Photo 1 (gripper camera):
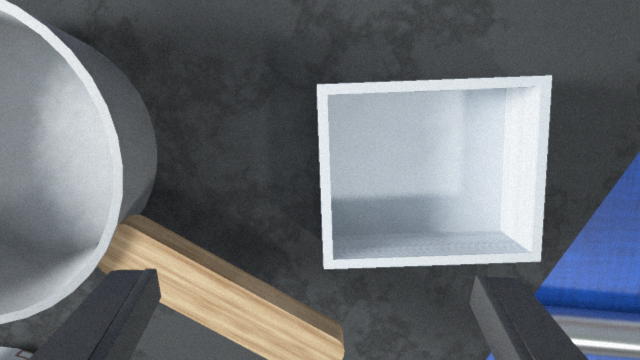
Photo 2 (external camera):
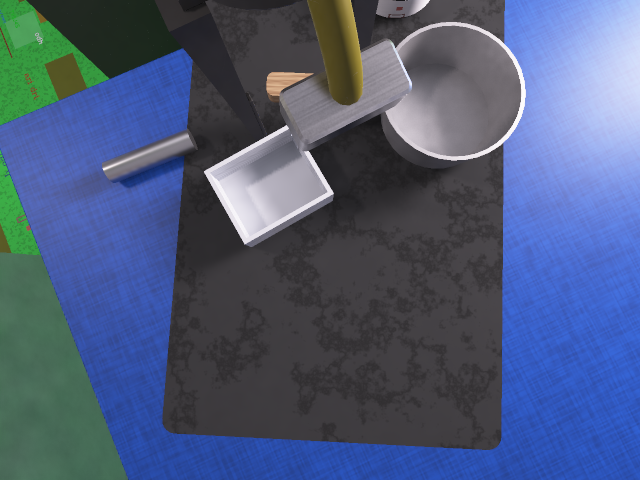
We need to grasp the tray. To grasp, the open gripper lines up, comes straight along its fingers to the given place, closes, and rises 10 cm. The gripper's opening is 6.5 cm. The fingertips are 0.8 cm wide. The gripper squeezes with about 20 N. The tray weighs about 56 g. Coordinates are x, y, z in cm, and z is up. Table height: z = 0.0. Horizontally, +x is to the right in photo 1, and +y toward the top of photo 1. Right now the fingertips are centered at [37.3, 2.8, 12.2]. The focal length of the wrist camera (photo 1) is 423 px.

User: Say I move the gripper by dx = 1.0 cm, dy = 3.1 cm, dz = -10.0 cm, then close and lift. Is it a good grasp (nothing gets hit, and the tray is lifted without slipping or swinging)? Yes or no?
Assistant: Yes

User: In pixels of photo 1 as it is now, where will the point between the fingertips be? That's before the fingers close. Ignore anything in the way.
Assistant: [341, 115]

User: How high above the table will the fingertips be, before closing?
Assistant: 2.2 cm
